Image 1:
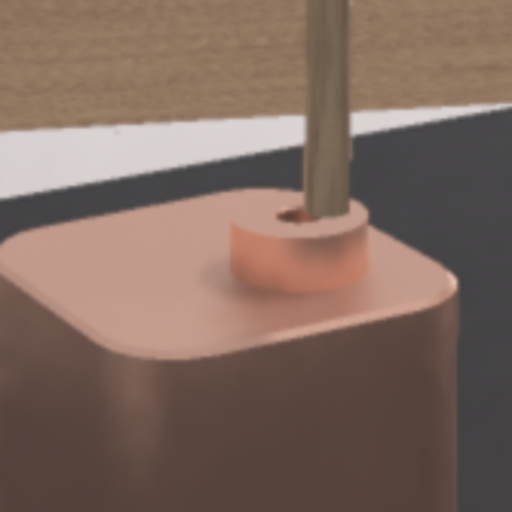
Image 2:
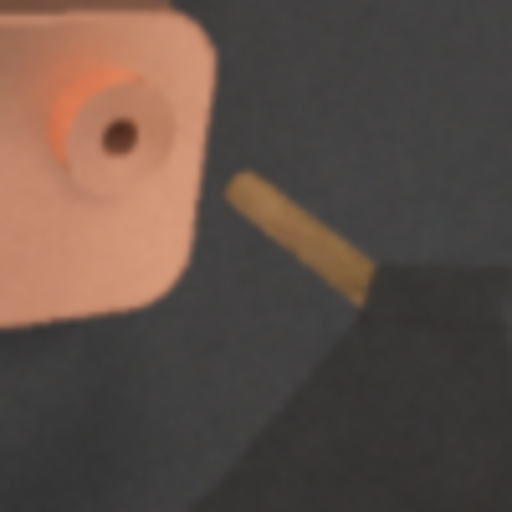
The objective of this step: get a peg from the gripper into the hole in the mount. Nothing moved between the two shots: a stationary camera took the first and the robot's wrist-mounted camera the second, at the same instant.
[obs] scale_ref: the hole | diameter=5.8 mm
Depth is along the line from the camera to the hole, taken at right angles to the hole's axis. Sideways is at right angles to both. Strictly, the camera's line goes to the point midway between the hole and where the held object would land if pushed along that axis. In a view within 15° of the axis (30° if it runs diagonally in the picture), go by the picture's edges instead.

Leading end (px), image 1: (326, 210)
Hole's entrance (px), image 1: (298, 214)
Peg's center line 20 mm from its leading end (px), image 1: (328, 48)
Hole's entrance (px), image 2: (121, 139)
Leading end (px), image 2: (244, 189)
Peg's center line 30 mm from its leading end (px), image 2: (350, 271)
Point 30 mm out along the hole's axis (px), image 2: (215, 222)
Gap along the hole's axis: 7.0 mm
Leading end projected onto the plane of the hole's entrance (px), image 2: (222, 172)
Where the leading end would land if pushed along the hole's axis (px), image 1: (327, 266)

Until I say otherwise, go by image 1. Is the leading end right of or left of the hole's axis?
Right

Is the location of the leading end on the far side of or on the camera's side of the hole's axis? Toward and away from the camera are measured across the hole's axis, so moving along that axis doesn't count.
Camera's side

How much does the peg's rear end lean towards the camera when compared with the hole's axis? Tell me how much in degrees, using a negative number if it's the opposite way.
-1

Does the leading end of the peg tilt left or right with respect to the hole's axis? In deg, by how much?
Left, 1°
